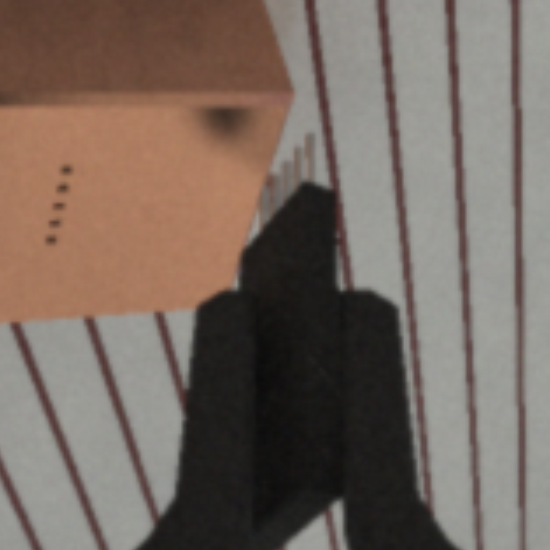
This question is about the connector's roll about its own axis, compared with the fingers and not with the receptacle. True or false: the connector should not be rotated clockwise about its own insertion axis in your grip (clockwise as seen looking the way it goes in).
True
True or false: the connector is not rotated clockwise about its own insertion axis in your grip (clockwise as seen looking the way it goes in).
False
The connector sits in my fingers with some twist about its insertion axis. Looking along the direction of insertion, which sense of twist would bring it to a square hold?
Counterclockwise
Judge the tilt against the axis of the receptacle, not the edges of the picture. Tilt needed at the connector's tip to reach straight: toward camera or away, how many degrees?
Away, 3°
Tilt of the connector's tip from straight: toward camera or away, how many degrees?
Toward, 3°
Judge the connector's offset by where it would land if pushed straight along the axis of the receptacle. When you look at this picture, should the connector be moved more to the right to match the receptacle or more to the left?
left
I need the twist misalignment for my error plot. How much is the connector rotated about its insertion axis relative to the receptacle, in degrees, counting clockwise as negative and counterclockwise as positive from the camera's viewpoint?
-14°
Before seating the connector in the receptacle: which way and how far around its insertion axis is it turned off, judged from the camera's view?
clockwise 14°
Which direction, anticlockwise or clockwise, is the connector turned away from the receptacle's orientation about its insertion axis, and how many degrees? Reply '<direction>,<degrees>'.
clockwise,14
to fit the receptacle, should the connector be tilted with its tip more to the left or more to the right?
left
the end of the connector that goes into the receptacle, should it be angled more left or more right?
left
